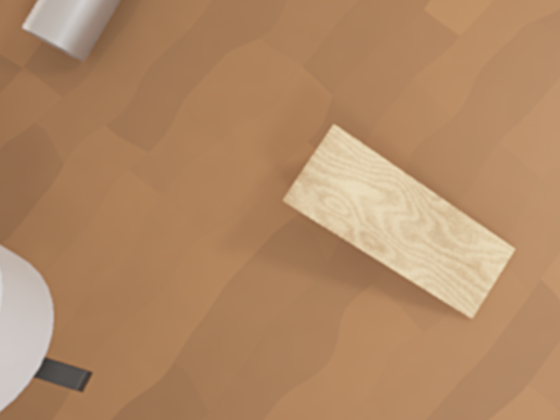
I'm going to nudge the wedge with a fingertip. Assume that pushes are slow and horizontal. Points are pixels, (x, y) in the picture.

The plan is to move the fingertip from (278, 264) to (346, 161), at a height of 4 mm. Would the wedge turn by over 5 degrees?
Yes.
